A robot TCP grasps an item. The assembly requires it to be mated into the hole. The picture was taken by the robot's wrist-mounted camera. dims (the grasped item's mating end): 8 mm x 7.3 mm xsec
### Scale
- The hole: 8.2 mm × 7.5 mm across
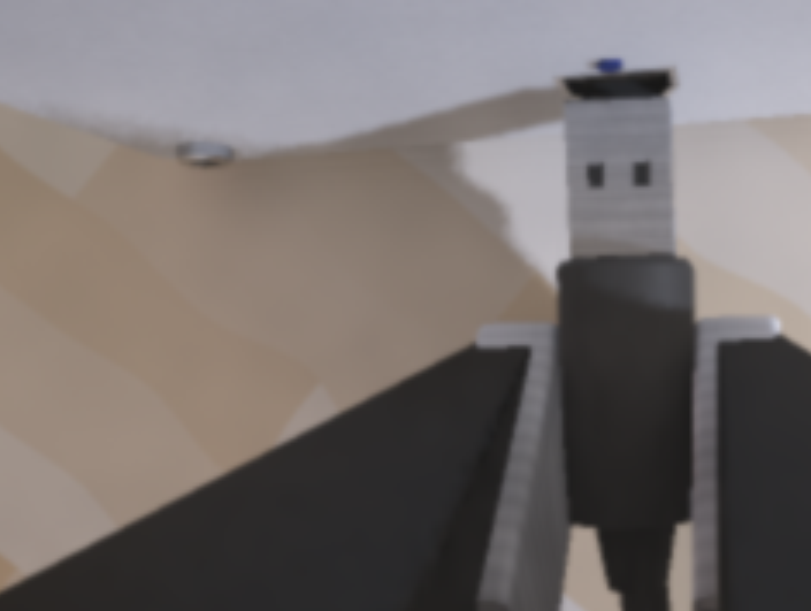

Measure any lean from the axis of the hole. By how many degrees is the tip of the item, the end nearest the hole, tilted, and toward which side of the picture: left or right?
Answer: 2° to the right

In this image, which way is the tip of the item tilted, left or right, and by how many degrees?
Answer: Right, 2 degrees
